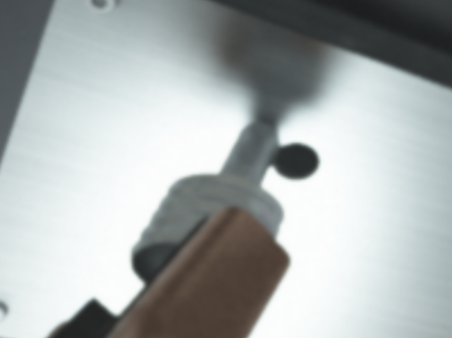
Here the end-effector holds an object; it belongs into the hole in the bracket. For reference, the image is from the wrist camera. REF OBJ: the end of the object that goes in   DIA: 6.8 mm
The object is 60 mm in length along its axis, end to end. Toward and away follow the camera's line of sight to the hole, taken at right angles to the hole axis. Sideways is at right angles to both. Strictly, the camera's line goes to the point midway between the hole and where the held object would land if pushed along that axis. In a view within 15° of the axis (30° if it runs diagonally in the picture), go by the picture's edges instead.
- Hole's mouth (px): x=296, y=161
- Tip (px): x=260, y=138
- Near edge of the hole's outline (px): x=303, y=143
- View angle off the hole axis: 33.5 degrees
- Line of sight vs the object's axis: 42.9 degrees
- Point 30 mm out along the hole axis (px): x=252, y=293
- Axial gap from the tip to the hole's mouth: 0.7 mm
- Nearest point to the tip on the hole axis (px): x=295, y=164
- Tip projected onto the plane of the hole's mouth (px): x=261, y=135
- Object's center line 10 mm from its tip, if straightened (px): x=244, y=172

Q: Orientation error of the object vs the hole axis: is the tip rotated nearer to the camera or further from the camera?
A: Nearer

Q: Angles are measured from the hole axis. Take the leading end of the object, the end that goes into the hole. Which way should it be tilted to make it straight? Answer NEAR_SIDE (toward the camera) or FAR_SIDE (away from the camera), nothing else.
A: FAR_SIDE

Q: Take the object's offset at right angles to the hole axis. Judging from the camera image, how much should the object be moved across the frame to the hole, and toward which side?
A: 6.8 mm toward the right

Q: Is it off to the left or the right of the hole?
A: left

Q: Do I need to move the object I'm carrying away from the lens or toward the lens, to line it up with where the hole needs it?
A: I need to move it away from the lens.
